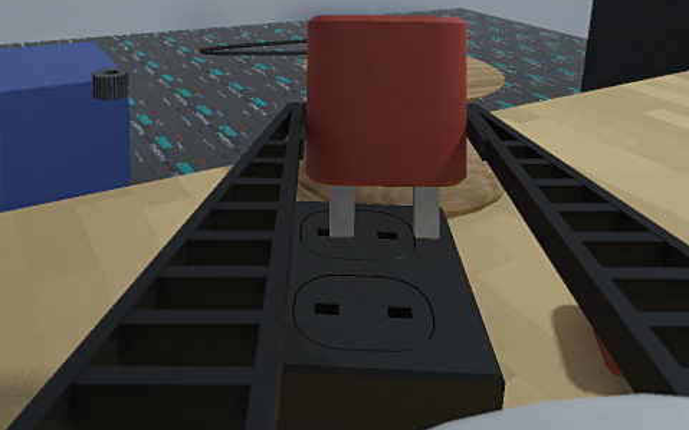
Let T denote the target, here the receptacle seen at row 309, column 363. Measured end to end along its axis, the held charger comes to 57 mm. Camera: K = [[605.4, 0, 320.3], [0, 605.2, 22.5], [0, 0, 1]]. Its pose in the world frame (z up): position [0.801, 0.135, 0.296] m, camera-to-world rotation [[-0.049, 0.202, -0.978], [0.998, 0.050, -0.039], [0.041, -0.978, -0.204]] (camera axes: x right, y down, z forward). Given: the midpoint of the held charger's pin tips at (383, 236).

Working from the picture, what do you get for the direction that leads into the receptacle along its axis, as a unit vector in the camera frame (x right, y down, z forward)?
[-0.04, 0.98, 0.20]

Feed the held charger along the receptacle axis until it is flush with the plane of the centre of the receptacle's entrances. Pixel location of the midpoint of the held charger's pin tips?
(375, 350)

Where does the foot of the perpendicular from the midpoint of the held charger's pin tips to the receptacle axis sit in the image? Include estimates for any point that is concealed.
(369, 205)

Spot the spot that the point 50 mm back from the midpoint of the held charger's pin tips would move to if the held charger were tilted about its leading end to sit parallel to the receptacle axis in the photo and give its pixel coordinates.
(396, 50)

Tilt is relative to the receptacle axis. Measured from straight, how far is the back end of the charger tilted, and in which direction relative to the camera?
15°, away from the camera

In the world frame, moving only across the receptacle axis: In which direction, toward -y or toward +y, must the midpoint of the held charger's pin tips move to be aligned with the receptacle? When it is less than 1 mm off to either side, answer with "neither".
-y

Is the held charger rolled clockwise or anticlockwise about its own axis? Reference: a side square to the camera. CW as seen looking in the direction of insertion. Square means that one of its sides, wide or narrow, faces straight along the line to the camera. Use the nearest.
anticlockwise

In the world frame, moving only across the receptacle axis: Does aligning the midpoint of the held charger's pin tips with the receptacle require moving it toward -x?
yes

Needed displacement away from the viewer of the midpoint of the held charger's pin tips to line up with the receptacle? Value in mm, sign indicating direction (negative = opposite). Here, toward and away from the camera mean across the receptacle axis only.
+16

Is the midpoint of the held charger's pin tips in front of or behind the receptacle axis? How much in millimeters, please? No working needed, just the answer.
in front, 16 mm

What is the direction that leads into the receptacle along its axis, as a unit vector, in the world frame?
[0.00, 0.00, -1.00]

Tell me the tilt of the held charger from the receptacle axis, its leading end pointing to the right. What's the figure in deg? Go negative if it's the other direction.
+3

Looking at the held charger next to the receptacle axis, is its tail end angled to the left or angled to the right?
left

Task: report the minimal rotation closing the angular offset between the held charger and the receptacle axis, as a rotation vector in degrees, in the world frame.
[-2, 15, 0]
